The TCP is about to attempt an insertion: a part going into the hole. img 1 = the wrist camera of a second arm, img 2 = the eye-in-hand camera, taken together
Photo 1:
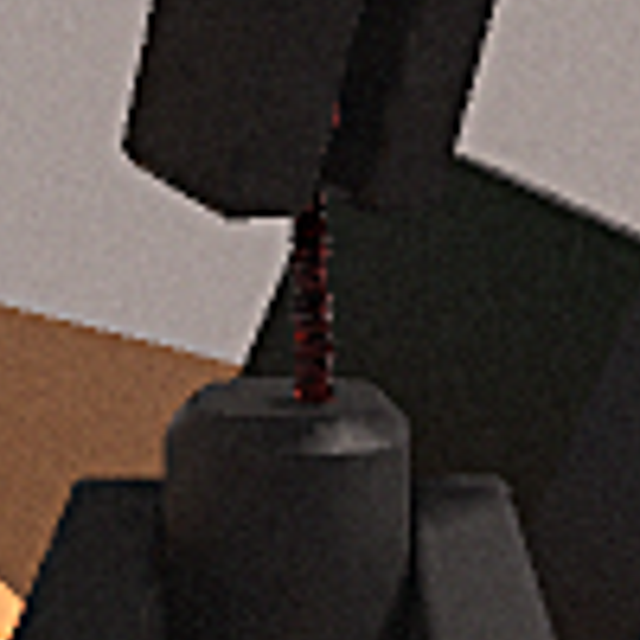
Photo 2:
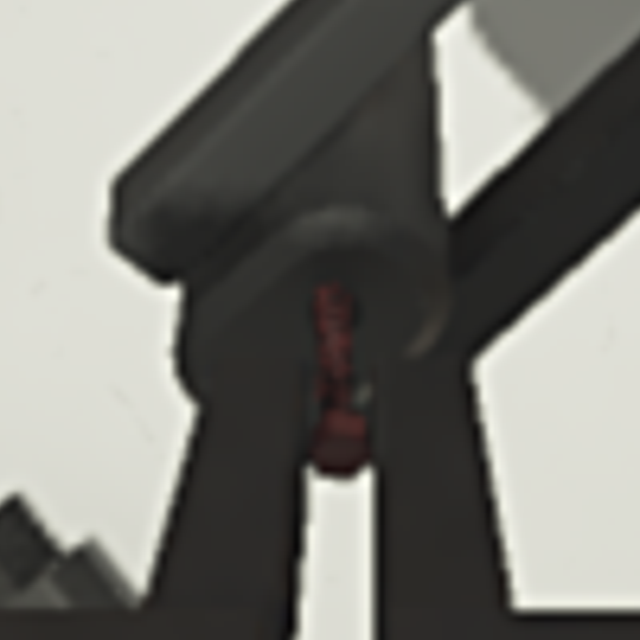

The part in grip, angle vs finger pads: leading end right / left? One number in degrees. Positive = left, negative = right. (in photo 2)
3

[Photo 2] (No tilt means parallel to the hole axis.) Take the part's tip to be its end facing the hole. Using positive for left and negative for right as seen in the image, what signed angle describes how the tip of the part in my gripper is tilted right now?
3°

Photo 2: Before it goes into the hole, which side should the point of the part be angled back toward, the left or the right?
It should be angled back toward the right.

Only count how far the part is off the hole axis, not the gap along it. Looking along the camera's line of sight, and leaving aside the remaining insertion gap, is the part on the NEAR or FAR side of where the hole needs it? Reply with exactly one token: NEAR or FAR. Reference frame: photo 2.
NEAR

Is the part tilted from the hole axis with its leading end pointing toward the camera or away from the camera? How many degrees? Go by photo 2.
0 degrees

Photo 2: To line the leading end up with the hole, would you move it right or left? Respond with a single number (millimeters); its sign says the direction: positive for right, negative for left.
0

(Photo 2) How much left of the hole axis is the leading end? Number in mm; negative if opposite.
0

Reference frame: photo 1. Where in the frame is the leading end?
(315, 401)

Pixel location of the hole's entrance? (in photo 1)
(294, 402)

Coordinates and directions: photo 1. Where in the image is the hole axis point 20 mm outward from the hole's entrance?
(294, 114)

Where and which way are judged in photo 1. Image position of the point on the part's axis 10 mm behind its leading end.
(309, 259)

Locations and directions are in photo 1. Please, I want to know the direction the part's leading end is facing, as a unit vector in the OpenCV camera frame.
[0.04, 0.98, 0.19]

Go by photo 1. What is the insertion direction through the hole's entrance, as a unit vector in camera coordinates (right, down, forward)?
[0.00, 0.99, 0.16]

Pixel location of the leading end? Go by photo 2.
(330, 297)

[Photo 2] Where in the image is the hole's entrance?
(335, 313)

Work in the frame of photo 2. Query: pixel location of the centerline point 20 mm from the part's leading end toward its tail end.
(340, 446)

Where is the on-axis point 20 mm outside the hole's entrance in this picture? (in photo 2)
(331, 462)

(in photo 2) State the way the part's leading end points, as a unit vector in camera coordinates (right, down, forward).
[-0.06, -0.57, 0.82]

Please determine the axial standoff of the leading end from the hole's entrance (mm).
0 mm

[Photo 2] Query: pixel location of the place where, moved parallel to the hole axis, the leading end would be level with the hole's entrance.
(330, 296)

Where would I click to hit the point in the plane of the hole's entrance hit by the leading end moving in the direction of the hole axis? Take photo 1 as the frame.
(315, 404)
